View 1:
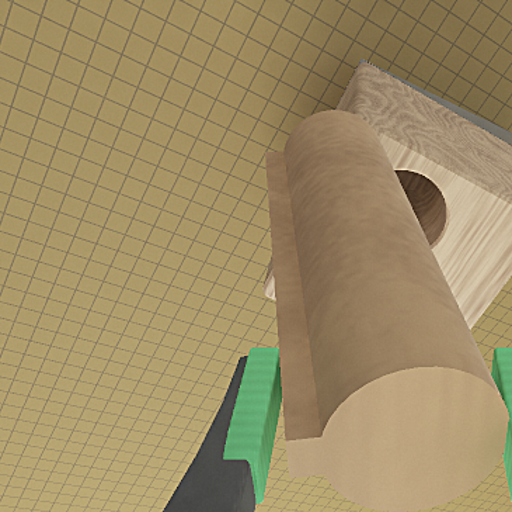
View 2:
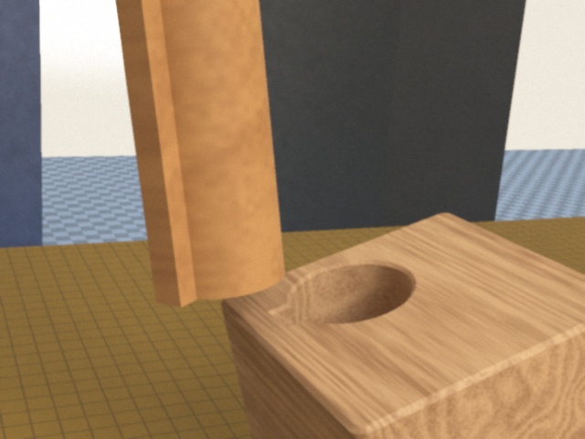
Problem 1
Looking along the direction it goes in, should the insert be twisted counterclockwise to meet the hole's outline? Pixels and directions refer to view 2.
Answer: No.
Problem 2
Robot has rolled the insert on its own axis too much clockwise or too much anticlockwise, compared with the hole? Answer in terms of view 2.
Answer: anticlockwise
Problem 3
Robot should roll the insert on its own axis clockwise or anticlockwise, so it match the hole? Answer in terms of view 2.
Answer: clockwise
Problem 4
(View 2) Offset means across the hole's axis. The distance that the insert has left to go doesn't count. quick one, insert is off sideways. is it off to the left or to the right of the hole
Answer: to the left
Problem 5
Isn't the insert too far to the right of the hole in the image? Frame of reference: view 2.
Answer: No
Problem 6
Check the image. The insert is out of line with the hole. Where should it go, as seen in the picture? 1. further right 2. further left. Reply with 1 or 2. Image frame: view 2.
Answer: 1
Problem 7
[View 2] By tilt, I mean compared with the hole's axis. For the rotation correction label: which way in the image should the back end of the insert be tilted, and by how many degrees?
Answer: Left, 5.4°
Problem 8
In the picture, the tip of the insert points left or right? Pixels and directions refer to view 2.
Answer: left
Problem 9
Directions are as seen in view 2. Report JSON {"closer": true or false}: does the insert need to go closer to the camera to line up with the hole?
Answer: {"closer": false}
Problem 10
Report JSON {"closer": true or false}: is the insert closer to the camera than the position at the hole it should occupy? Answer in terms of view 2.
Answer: {"closer": true}
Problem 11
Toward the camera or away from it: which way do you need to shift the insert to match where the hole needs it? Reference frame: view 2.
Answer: Away
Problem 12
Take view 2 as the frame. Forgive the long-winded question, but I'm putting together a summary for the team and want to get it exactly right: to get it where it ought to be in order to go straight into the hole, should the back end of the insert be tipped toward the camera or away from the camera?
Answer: Toward
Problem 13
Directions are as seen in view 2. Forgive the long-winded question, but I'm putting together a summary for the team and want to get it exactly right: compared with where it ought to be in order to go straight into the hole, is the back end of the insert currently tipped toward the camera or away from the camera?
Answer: Away
